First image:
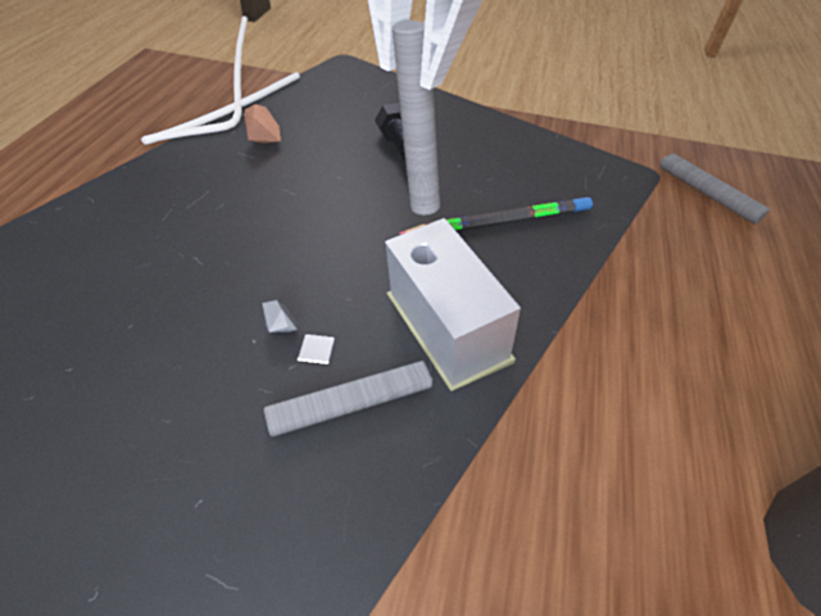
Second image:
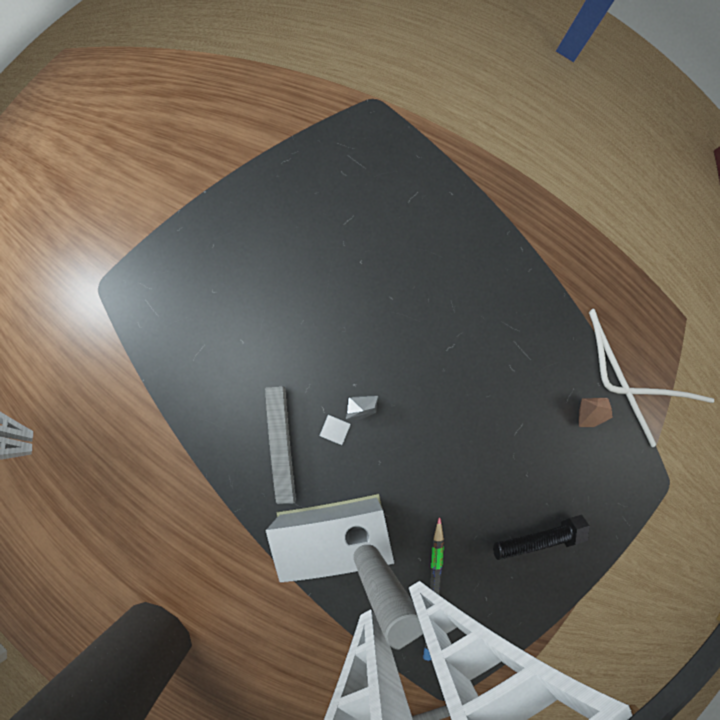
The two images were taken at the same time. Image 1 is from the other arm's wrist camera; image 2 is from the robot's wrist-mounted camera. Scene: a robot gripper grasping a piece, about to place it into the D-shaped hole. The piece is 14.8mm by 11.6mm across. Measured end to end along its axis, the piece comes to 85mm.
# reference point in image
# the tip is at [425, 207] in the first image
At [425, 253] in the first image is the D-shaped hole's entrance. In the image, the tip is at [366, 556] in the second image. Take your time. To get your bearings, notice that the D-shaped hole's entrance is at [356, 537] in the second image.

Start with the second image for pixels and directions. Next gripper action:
Swing the piece's back end 6.2° left, pivoting on its tip. Roll it 22.5° clockwise, as seen from its back end. Shift the piece 4 mm left and 3 mm toward the camera. Then push it straight in.
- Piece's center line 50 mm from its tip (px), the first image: [417, 111]
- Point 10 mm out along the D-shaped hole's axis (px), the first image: [424, 240]
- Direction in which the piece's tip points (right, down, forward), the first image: [0.09, 0.69, 0.72]
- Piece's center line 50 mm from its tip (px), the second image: [385, 592]
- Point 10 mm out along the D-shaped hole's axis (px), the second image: [357, 542]
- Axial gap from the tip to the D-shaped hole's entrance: 29 mm
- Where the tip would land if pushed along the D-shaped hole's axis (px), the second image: [364, 540]
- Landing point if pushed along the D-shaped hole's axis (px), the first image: [426, 247]
